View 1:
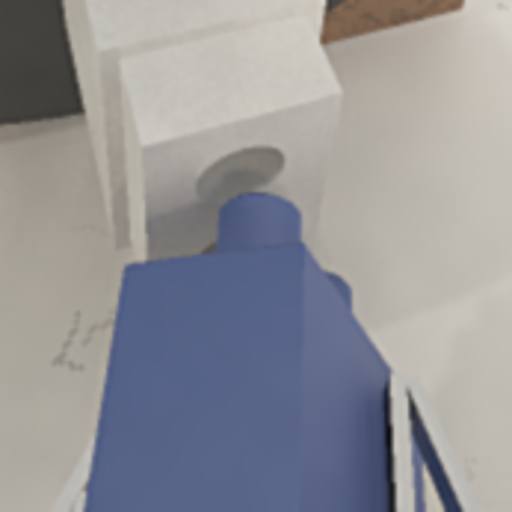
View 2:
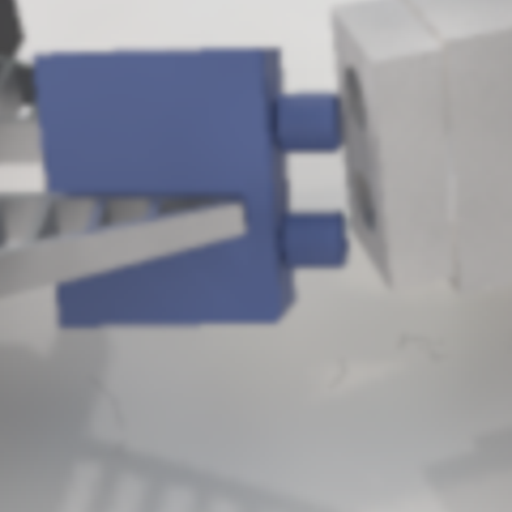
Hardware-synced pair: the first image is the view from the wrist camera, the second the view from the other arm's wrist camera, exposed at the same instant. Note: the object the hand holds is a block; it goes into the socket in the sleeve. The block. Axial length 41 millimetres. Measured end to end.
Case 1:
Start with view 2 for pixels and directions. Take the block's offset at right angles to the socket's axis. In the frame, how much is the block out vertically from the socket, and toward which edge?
3.7 mm, toward the bottom edge

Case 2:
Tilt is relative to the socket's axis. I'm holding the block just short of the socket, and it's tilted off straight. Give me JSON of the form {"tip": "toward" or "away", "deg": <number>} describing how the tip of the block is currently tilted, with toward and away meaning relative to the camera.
{"tip": "toward", "deg": 19.5}

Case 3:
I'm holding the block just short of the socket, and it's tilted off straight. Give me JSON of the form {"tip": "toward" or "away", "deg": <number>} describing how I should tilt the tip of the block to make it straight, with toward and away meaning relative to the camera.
{"tip": "away", "deg": 19.5}

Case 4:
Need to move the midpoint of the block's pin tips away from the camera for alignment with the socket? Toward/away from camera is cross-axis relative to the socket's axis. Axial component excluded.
yes

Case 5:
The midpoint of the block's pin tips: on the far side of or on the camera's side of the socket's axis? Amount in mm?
3.0 mm to the camera's side

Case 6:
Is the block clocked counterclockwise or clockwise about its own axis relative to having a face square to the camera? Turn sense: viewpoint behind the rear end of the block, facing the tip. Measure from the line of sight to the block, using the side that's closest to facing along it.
clockwise

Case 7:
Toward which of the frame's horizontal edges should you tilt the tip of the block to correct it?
Toward the top edge

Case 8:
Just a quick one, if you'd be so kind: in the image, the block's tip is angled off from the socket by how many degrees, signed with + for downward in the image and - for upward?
+10.1°

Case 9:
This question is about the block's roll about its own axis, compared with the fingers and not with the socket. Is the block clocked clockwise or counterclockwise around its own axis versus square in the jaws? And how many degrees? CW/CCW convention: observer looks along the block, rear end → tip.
24.2° counterclockwise

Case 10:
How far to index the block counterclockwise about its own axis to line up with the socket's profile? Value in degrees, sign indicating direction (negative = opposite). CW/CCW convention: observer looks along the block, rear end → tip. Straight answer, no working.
-23.9

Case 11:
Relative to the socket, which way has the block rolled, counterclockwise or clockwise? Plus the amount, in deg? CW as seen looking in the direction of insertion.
23.9° counterclockwise
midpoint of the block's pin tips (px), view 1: [288, 249]
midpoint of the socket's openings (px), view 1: [237, 216]
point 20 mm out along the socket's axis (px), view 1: [303, 418]
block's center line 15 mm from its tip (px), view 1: [283, 408]
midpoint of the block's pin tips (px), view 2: [343, 181]
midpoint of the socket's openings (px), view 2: [360, 151]
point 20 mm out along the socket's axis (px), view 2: [227, 178]
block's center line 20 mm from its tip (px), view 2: [204, 184]
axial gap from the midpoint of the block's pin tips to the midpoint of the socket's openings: 4.2 mm
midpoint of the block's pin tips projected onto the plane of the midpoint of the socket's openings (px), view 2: [371, 175]
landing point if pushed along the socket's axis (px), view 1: [275, 212]

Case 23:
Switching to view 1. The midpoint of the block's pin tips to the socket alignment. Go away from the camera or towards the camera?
towards

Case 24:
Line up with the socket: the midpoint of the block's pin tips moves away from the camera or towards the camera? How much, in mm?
2.6 mm towards
